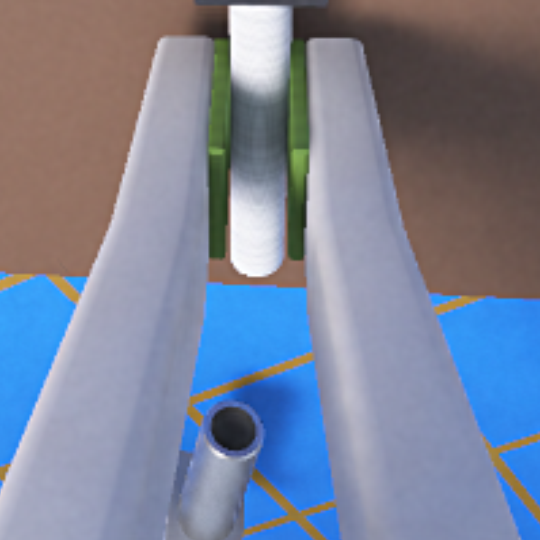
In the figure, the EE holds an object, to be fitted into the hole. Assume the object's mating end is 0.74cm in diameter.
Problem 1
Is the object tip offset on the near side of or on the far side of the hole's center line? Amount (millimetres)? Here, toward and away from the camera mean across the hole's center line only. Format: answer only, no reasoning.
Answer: Near side, 3.6 mm
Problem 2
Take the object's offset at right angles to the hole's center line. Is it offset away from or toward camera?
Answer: Toward
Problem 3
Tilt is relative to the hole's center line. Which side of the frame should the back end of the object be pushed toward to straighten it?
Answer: Right
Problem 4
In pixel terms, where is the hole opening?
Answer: [233, 428]
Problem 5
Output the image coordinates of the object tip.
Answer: [257, 254]
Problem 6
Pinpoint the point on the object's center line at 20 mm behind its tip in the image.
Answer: [258, 148]
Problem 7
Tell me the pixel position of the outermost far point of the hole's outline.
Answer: [239, 407]
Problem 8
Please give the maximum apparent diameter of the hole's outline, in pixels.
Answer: 47 px
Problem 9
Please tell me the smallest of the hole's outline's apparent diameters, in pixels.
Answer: 43 px
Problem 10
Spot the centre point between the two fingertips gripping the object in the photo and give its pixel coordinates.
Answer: [259, 90]
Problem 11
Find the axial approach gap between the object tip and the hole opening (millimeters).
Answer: 43.9 mm
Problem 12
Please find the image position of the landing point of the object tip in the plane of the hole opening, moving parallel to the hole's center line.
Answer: [202, 439]
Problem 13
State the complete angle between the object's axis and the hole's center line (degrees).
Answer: 11°
